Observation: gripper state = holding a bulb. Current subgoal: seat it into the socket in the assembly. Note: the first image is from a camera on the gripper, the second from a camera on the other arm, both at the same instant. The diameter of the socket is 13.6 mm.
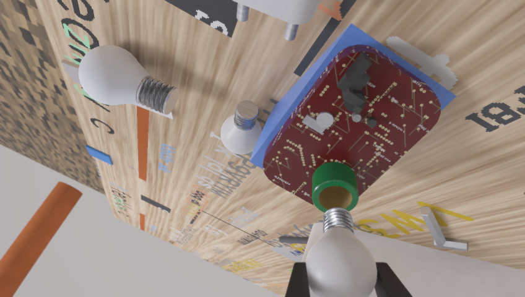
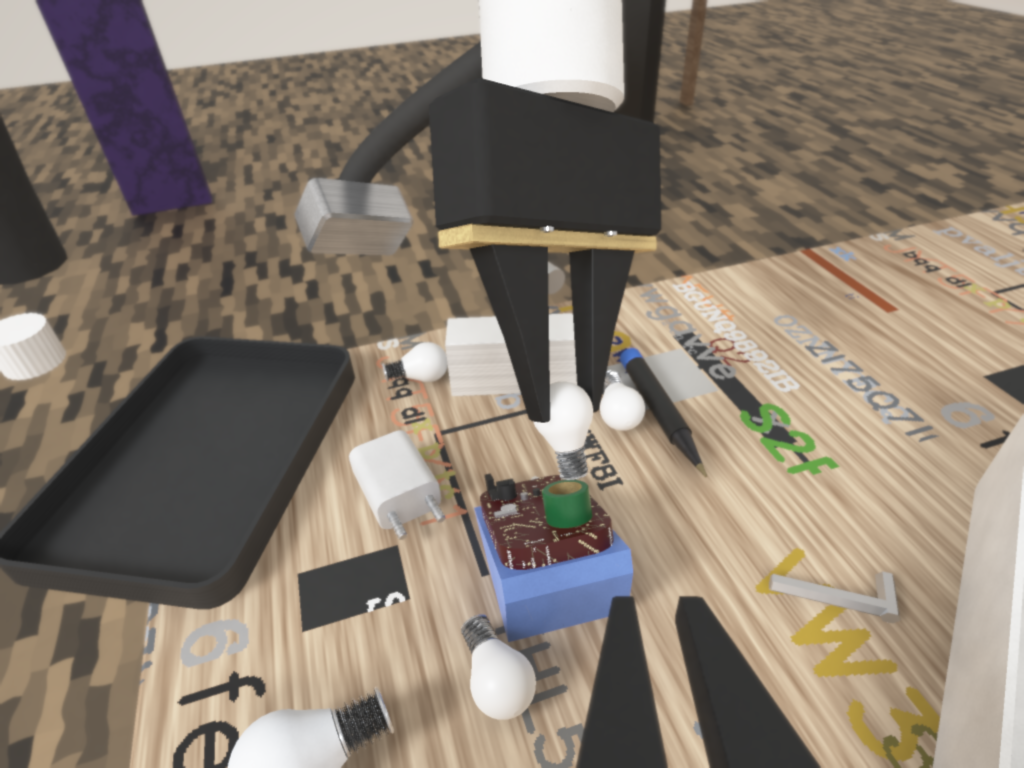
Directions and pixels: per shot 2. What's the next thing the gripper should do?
Tilt the bulb's tail end 2.8° to the right, pivoting on its leading end. Shift the bulb 4.5 mm to the left and 2.7 mm further from the camera. Then slide it straight in.
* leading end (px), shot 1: (337, 217)
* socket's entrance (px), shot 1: (335, 198)
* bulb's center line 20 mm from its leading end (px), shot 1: (339, 255)
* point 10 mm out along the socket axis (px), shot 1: (336, 215)
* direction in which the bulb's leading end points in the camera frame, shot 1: [0.16, -0.50, 0.85]
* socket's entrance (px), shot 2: (565, 488)
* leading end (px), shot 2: (574, 475)
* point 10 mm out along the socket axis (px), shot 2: (561, 464)
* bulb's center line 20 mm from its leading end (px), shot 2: (565, 427)
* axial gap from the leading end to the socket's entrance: 6.0 mm
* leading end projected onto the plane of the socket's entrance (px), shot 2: (576, 489)
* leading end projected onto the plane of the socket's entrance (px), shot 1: (336, 207)
